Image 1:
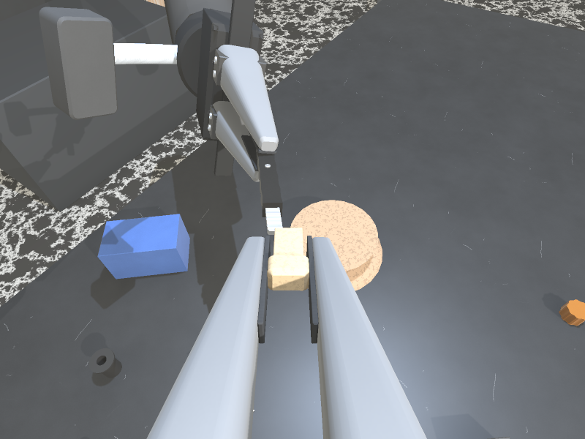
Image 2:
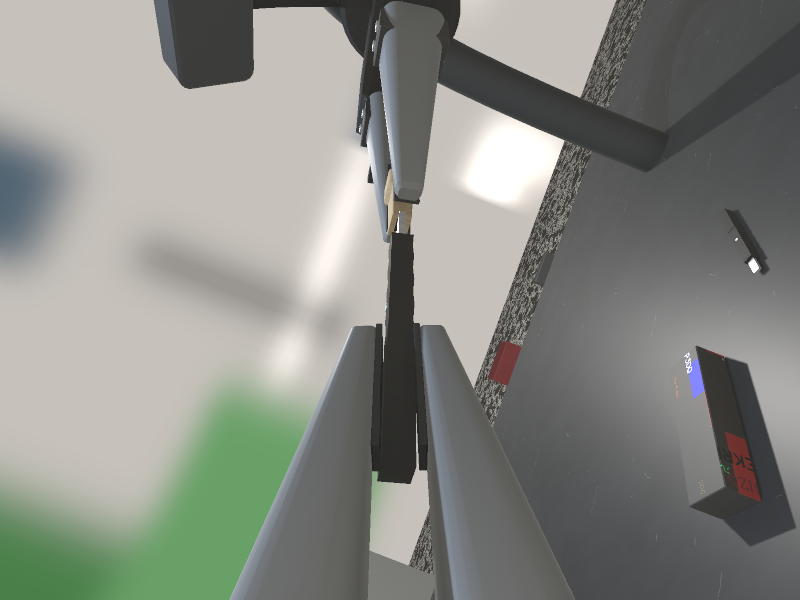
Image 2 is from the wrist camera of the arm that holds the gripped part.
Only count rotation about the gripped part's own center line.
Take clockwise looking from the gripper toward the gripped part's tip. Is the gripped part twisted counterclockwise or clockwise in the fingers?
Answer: clockwise
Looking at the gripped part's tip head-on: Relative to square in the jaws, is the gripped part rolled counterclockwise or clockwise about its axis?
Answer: counterclockwise
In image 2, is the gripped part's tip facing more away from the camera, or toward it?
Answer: away
